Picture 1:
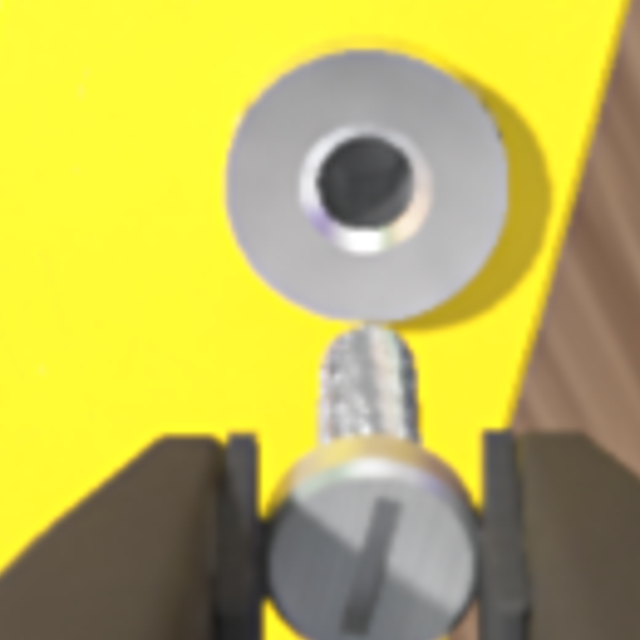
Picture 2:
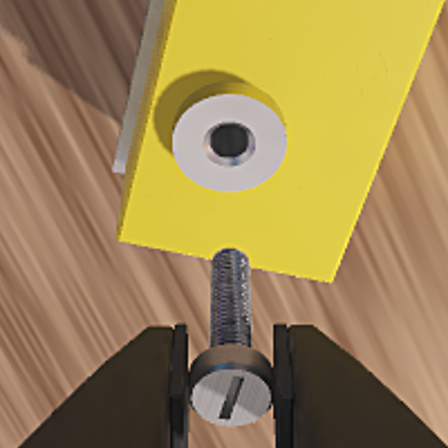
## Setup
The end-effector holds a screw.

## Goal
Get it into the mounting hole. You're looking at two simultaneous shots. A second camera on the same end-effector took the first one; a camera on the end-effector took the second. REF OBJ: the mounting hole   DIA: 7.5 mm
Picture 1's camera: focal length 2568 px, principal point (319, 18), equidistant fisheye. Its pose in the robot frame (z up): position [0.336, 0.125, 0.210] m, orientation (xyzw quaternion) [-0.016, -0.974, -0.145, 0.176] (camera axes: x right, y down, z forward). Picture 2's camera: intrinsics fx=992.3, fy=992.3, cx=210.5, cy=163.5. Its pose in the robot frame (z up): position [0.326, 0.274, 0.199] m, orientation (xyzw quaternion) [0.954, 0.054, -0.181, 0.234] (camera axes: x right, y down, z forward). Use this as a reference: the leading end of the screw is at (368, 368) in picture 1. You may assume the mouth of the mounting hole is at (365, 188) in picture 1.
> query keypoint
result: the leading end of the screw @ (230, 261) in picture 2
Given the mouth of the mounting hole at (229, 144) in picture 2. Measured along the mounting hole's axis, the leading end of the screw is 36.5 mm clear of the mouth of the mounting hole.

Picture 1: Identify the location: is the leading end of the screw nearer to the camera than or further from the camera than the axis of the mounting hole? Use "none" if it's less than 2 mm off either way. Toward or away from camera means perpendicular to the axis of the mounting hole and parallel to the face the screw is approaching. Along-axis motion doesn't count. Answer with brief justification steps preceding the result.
Picture 1: tip at (368, 368), mounting hole at (365, 188)
Picture 2: tip at (230, 261), mounting hole at (229, 144)
Let g be the gap along the axis, d the offset away from picture 1's camera, and s the offset to the right in picture 1
s ≈ 0.1 mm
In picture 1 it looks 11.0 mm out along the axis: 0.27 g + 0.96 d = 11.0
In picture 2 it looks 18.0 mm out along the axis: 0.52 g - 0.85 d = 18.0
Solving: g = 36.5 mm, d = 1.2 mm
=> none
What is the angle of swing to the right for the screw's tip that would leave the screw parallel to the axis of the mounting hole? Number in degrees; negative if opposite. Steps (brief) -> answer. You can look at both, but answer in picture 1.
Tip at (368, 368)
20 mm back along its center line: (370, 498)
If it were straight, that would be at (369, 492)
The difference has a component of 1.0 px to the right
At about 18.73 px/mm, that's 1.0 / 18.73 = 0.1 mm
Its back end leans asin(0.1 / 20) = 0° that way
=> 0
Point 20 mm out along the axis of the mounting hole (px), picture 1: (366, 267)
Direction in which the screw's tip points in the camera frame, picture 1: [0.01, -0.22, 0.98]
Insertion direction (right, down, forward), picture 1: [0.02, -0.20, 0.98]
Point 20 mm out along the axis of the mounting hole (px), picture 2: (230, 206)
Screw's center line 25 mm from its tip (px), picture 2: (231, 377)
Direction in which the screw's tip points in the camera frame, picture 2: [0.01, -0.53, 0.85]
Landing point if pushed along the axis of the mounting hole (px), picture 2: (228, 138)
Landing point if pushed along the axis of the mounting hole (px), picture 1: (367, 205)
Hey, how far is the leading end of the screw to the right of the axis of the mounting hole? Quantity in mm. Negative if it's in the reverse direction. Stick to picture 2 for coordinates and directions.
-0.1
